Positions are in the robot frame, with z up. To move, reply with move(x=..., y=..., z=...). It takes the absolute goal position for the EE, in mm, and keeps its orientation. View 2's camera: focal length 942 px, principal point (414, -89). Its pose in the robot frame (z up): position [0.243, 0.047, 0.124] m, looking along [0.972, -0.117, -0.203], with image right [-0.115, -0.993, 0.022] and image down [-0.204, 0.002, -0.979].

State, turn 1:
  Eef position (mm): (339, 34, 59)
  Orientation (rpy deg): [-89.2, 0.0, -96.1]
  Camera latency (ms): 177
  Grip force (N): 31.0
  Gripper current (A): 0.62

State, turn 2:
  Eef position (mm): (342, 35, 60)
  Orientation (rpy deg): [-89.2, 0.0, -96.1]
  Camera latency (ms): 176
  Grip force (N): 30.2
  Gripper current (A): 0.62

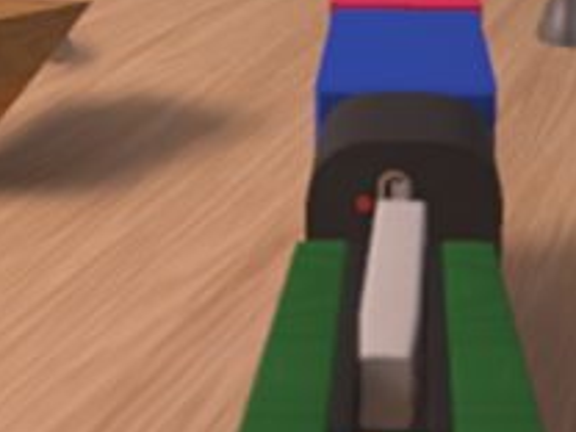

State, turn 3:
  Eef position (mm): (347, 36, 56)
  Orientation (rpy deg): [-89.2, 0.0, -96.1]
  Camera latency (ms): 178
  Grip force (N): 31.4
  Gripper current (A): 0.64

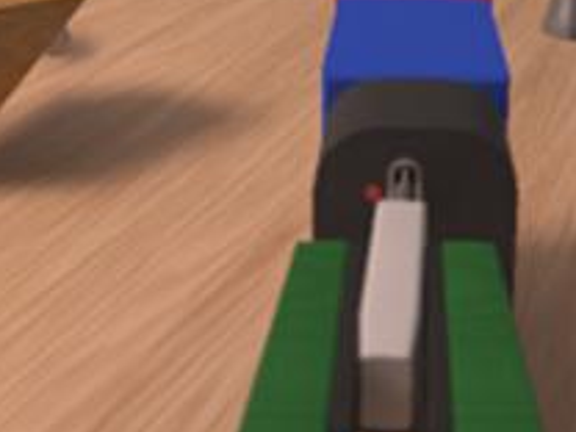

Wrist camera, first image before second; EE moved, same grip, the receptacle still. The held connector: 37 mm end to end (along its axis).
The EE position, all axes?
(347, 36, 56)
